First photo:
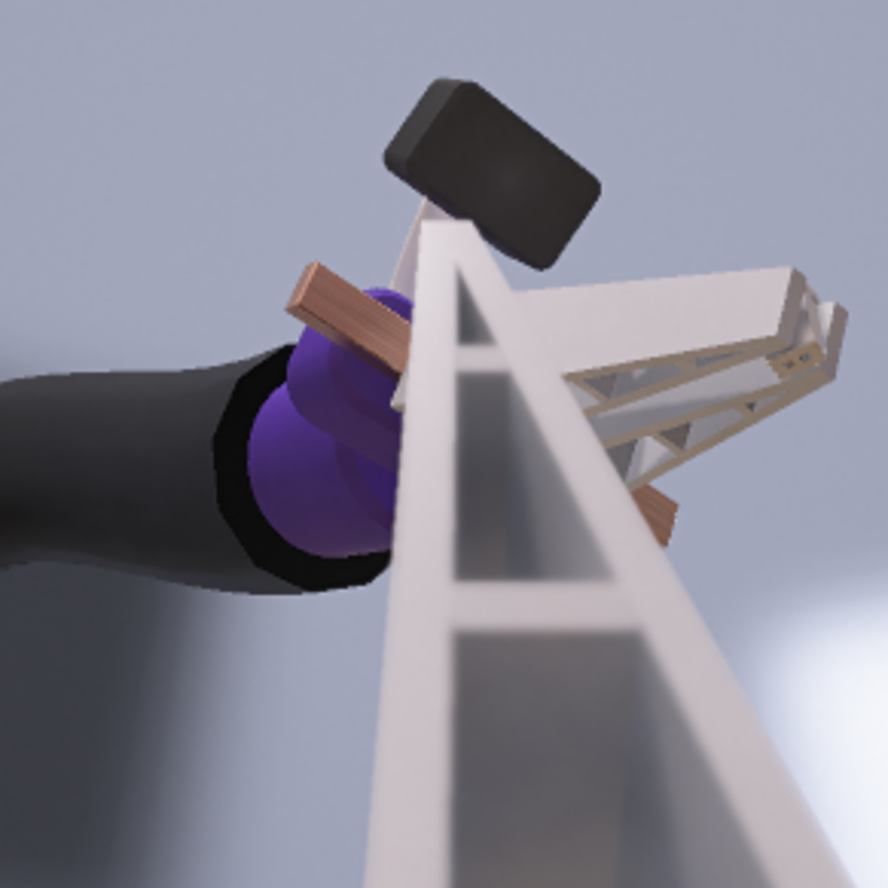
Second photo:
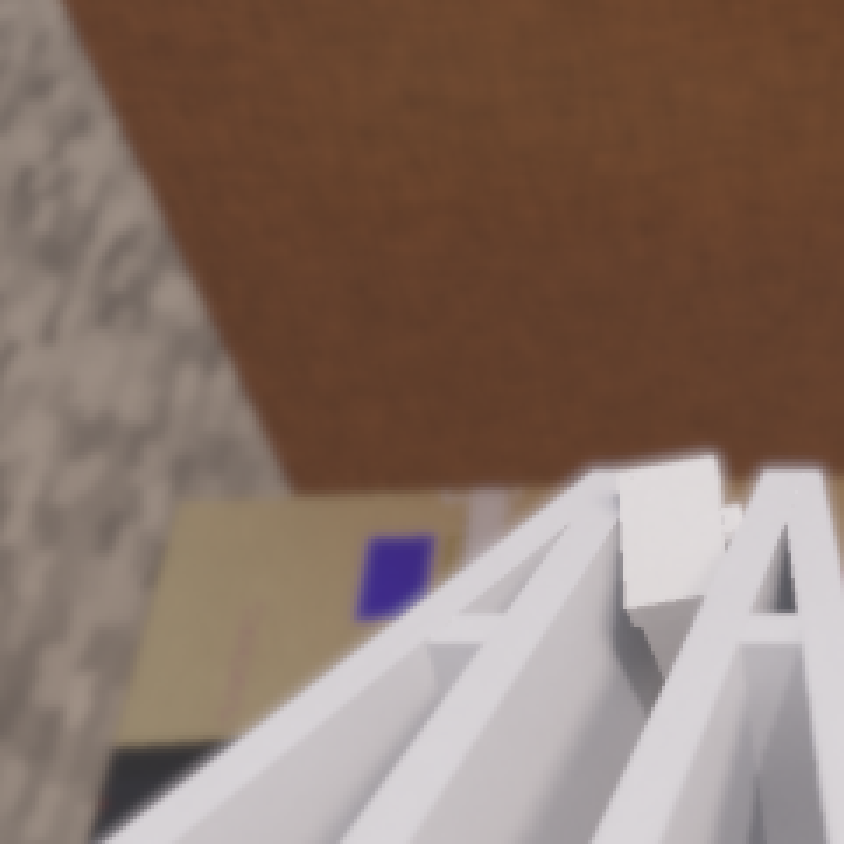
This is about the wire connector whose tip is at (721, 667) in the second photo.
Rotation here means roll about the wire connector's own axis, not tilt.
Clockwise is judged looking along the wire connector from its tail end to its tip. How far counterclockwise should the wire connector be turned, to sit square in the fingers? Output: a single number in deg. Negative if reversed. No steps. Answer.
-13
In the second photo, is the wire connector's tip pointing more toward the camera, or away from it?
away
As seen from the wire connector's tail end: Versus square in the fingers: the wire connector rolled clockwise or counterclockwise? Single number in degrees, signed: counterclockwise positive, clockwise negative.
13
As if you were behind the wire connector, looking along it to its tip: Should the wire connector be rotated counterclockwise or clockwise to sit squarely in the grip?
clockwise
